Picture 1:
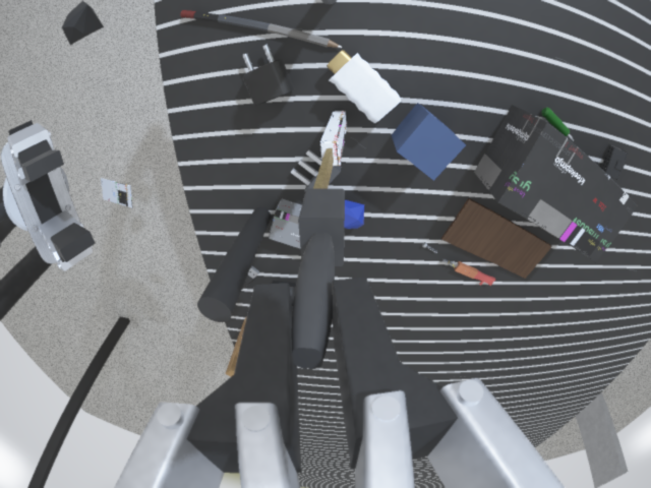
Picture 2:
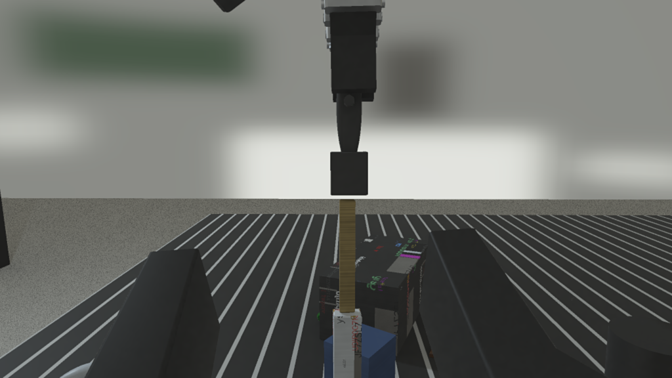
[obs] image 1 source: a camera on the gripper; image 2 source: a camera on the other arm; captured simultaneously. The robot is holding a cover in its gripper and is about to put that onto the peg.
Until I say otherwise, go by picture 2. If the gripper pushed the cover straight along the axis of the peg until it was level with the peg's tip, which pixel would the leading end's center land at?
(349, 197)
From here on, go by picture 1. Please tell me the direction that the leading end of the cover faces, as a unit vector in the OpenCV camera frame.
[0.06, -0.57, 0.82]
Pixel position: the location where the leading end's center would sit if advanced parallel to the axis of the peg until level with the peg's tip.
(326, 208)
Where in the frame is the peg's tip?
(316, 205)
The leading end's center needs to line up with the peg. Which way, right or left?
left
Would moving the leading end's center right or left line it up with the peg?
left
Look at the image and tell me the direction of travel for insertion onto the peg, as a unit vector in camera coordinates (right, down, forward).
[0.10, -0.57, 0.81]
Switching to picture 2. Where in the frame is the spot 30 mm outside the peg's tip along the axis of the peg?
(347, 141)
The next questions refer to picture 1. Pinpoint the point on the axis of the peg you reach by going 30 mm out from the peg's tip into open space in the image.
(304, 250)
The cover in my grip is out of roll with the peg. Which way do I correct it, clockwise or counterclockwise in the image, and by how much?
Counterclockwise, by 5°.
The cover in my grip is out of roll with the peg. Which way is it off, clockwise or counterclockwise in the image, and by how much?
Clockwise, by 5°.
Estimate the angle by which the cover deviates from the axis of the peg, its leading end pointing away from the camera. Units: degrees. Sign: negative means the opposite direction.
1
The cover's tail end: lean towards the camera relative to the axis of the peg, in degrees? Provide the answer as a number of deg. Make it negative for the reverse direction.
1
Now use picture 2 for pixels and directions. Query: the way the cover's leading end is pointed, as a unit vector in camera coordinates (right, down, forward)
[0.00, 0.99, 0.12]
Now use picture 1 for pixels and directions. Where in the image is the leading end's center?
(325, 210)
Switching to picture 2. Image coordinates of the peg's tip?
(347, 199)
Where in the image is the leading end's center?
(349, 193)
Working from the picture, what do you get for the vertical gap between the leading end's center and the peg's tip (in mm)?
2.2
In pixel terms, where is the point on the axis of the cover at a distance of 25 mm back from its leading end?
(349, 146)
